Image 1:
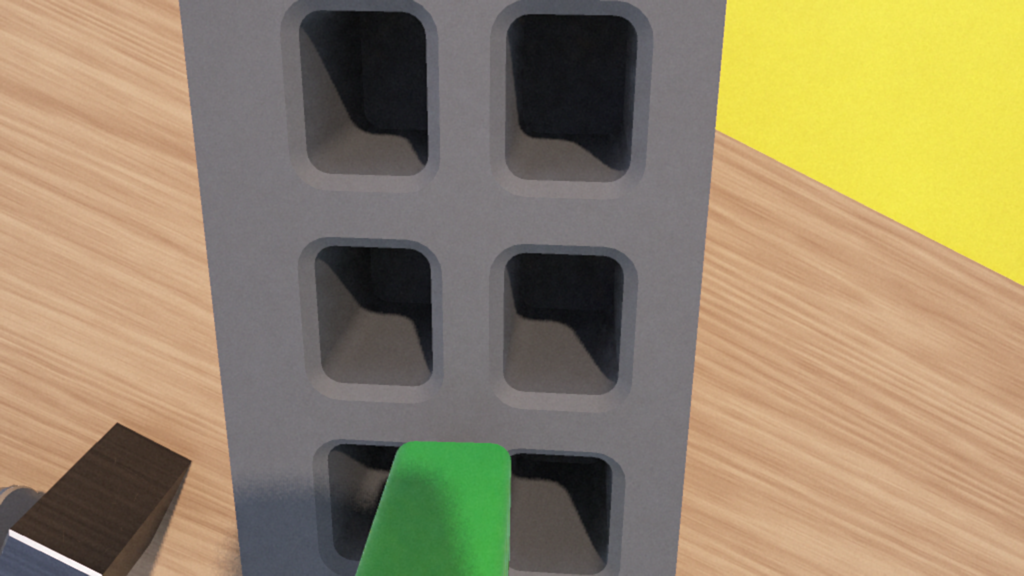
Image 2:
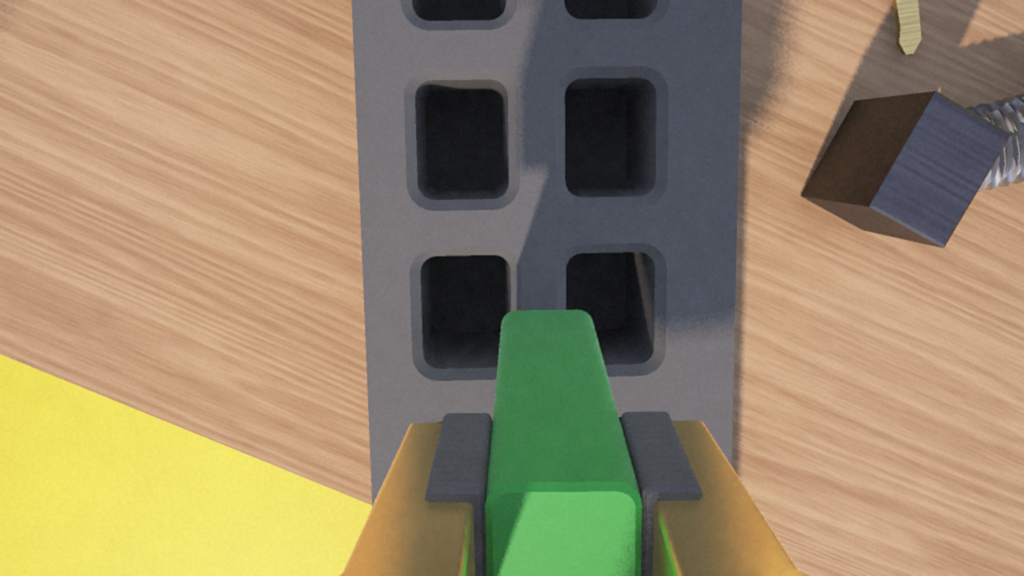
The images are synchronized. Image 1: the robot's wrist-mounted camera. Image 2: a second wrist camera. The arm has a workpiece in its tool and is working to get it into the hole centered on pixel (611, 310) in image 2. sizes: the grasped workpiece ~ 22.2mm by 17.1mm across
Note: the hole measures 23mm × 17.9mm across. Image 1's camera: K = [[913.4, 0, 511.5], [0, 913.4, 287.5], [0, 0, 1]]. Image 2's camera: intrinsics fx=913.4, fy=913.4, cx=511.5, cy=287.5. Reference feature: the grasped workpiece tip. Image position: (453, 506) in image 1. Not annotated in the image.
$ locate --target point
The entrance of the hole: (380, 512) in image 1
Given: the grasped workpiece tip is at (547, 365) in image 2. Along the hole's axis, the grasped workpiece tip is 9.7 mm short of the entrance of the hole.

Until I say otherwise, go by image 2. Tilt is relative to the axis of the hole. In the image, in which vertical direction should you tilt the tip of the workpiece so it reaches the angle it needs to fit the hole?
Down
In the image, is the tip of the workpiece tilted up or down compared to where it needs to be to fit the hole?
up
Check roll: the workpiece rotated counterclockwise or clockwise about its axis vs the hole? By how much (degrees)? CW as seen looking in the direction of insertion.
0 deg
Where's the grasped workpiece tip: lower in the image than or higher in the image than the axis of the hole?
lower
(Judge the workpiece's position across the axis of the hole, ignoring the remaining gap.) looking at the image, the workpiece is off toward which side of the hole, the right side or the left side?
the left side
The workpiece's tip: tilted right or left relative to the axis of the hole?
right
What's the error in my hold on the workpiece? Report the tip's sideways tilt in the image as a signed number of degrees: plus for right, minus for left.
3°
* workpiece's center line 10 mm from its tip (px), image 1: (447, 542)
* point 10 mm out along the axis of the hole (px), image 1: (366, 549)
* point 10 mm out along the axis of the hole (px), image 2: (619, 320)
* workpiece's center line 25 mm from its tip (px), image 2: (551, 413)
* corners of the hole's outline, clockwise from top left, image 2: (566, 254), (657, 252), (655, 366), (567, 368)
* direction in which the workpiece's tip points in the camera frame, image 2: [0.01, -0.23, 0.97]
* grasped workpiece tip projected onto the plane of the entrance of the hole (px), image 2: (543, 354)
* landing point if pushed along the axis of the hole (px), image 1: (462, 472)
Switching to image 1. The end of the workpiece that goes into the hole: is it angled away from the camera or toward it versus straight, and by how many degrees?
Away from the camera, 5°
